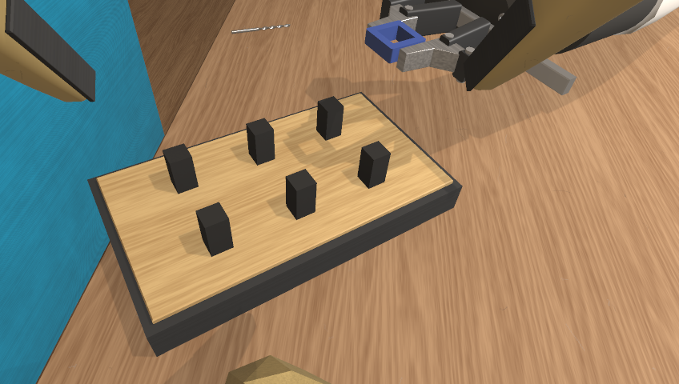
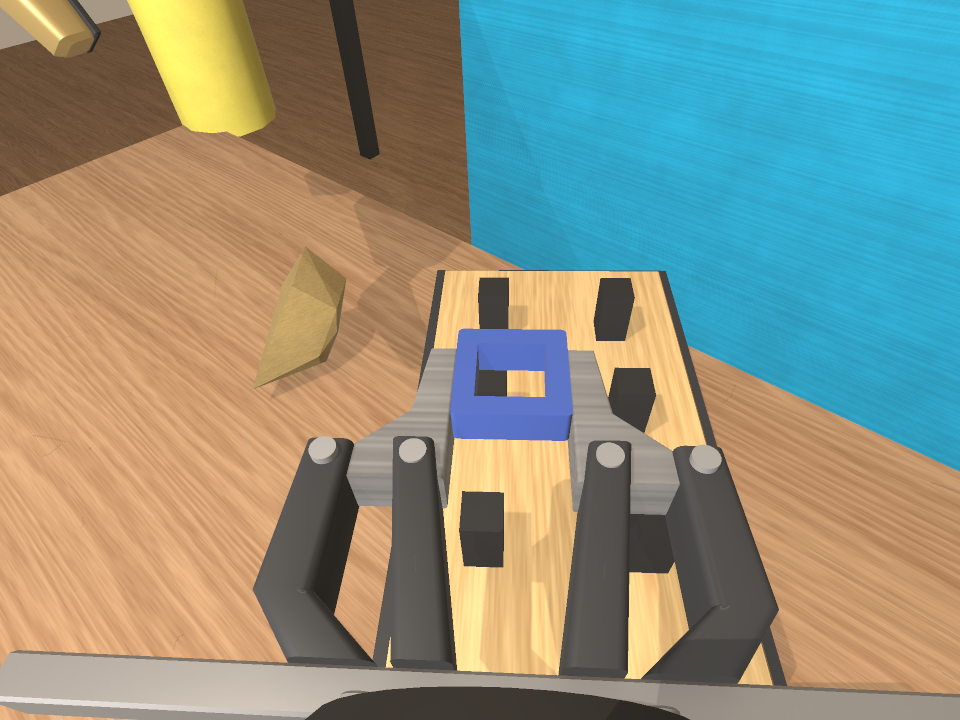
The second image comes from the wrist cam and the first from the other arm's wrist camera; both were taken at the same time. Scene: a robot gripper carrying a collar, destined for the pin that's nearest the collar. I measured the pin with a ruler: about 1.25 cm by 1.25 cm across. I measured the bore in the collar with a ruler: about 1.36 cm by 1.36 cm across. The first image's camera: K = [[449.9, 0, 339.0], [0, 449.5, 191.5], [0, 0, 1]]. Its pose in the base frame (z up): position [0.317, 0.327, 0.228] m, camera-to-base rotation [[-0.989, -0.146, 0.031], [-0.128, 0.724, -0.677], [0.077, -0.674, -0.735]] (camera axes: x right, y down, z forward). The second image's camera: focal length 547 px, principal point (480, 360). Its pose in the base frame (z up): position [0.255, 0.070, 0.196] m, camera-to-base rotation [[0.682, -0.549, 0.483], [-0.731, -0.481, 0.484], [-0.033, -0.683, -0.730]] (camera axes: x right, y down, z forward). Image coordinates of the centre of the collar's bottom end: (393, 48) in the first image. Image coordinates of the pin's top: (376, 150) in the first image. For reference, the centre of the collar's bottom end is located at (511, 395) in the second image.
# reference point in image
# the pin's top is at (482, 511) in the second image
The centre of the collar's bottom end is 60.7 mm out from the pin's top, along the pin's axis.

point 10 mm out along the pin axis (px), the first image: (378, 137)
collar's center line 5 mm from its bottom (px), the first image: (394, 39)
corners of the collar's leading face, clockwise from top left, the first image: (363, 43), (397, 34), (423, 54), (389, 64)
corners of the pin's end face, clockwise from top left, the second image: (462, 491), (504, 492), (503, 532), (459, 530)
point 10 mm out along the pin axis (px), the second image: (481, 493)
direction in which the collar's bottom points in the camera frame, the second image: [0.03, 0.68, 0.73]
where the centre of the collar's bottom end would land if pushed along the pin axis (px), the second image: (509, 532)
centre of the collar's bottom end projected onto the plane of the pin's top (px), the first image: (376, 139)

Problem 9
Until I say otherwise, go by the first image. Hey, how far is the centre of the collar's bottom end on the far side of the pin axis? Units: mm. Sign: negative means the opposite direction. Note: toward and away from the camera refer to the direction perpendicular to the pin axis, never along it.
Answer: 10.2

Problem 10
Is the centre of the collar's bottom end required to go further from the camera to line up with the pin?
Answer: no
